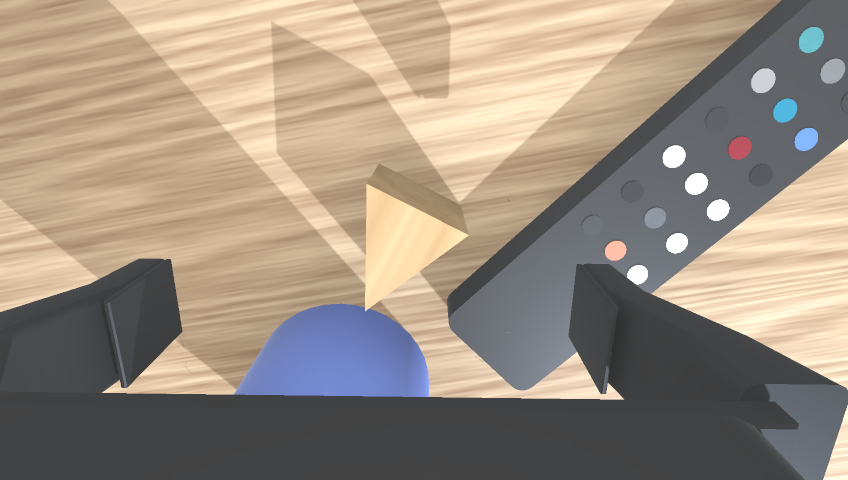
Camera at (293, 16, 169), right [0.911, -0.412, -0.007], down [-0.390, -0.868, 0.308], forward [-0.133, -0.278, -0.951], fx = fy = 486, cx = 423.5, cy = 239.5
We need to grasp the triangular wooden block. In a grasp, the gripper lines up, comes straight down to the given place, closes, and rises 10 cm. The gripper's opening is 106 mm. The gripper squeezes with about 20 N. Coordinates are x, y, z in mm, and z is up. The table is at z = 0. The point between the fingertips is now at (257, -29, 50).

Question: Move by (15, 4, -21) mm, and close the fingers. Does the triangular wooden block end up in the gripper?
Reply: Yes

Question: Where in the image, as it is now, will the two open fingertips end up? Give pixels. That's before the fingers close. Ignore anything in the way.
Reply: (245, 238) and (595, 242)

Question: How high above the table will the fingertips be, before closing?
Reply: 29 mm
